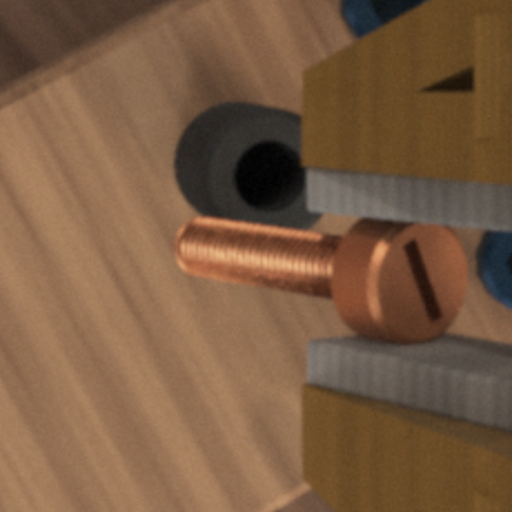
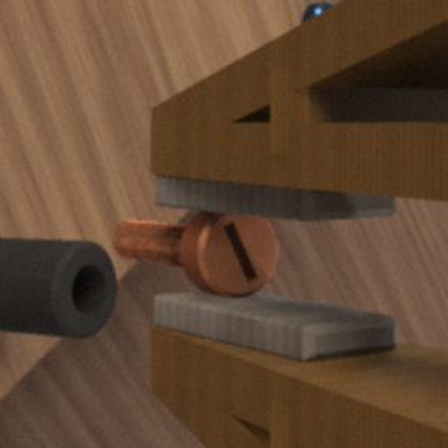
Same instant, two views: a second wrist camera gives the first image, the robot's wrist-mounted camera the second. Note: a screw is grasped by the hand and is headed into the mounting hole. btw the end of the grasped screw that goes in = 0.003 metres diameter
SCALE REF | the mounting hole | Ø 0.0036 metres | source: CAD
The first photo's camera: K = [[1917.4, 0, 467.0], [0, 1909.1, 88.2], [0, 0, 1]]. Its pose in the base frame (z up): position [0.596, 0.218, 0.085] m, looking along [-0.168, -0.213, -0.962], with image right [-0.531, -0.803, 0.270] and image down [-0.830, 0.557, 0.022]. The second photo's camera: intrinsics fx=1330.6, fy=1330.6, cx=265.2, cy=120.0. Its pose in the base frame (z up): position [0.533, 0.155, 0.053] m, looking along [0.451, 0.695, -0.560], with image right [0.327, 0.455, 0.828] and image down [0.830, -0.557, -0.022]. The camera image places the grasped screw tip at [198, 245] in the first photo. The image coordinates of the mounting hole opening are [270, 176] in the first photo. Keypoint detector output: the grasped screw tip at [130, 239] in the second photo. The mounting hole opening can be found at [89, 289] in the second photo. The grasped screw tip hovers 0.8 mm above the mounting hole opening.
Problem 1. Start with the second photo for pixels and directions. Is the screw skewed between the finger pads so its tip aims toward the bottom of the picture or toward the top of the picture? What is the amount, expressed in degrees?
Down, 2 degrees
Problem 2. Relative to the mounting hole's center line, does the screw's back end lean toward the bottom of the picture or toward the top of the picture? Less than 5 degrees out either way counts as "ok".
ok
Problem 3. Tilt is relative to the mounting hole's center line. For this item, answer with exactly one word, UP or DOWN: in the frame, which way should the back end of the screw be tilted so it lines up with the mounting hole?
UP
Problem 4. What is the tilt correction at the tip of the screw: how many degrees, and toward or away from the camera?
26° toward the camera
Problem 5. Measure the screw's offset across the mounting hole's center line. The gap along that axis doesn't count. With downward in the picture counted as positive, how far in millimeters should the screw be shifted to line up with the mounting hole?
+4 mm
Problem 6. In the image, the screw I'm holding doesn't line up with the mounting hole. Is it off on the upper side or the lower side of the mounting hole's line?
upper
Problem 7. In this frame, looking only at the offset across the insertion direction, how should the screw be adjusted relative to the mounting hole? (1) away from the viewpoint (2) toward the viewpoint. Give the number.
2
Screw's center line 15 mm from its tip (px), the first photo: [393, 276]
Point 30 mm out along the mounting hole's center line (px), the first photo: [415, 232]
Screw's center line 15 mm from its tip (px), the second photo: [225, 250]
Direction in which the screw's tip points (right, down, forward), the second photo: [-0.49, 0.03, 0.87]
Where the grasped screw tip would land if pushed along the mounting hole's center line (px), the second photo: [122, 239]
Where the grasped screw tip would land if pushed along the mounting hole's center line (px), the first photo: [196, 244]
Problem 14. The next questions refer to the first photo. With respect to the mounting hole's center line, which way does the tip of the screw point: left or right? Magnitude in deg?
Left, 26 degrees
